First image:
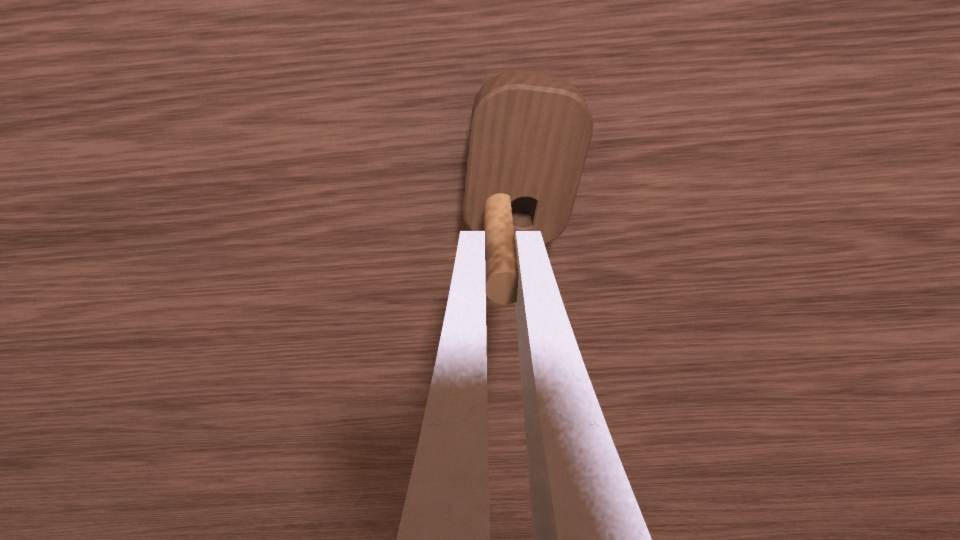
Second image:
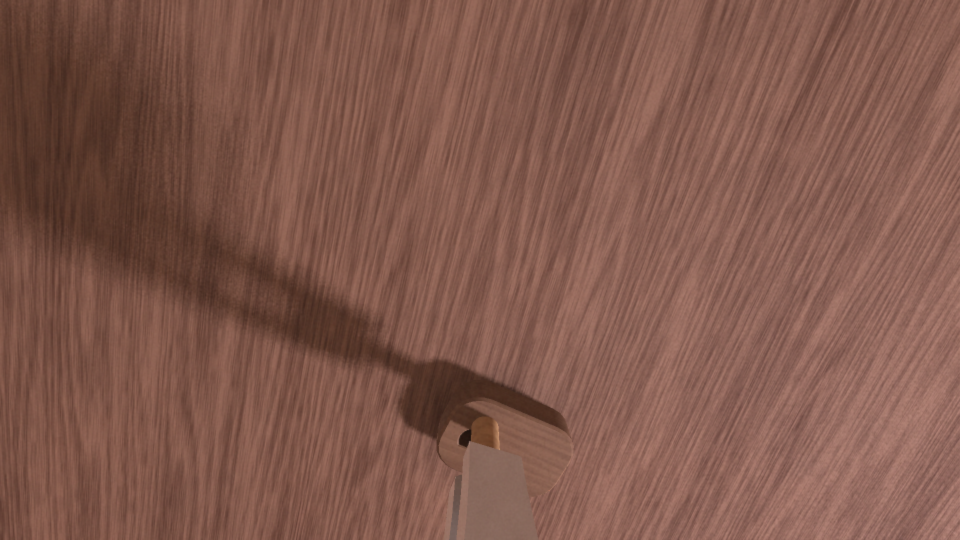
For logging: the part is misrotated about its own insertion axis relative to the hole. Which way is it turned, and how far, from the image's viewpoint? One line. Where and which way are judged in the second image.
counterclockwise 6 degrees
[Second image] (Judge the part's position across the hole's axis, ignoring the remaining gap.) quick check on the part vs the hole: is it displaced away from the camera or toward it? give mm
toward the camera, 6.7 mm
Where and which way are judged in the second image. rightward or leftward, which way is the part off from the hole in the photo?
rightward
